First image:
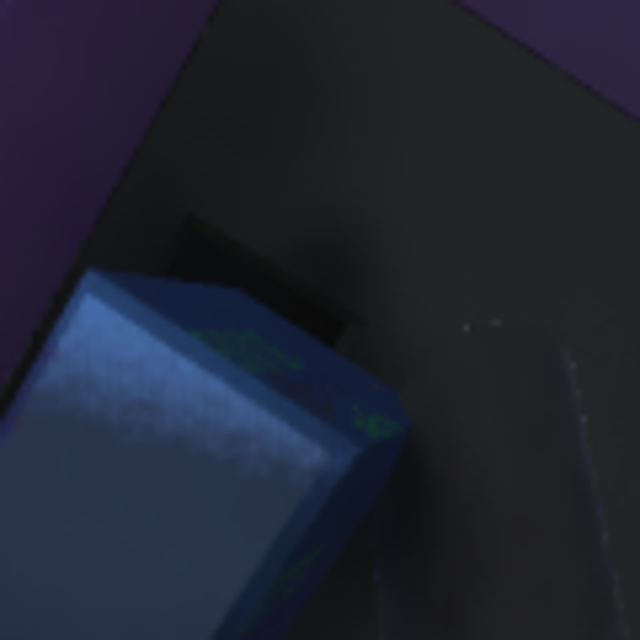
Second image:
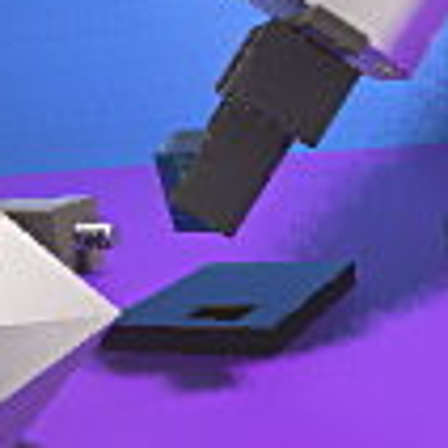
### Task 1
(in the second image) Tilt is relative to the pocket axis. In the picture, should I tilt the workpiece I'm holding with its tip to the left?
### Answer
Yes
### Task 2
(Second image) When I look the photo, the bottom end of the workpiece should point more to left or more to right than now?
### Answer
left
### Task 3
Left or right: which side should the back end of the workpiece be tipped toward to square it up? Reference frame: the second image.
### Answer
Right
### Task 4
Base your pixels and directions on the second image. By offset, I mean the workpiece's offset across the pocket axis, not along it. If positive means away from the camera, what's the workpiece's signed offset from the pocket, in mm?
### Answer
+2.1 mm
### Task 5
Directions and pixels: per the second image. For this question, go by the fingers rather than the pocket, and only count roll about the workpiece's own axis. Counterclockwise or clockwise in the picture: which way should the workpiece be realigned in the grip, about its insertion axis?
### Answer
counterclockwise
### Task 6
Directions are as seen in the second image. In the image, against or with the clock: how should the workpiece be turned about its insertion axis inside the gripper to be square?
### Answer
against the clock
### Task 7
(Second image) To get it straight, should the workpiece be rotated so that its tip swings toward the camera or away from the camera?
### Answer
Toward the camera
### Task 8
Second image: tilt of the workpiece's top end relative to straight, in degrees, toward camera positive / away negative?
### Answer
+18°
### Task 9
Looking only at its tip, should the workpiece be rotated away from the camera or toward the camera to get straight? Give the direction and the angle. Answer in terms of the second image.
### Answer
Toward the camera, 18°
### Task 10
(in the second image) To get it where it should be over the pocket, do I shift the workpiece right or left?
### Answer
left
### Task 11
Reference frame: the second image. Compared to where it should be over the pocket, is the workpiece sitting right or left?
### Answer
right
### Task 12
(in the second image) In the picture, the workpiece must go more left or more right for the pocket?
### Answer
More left
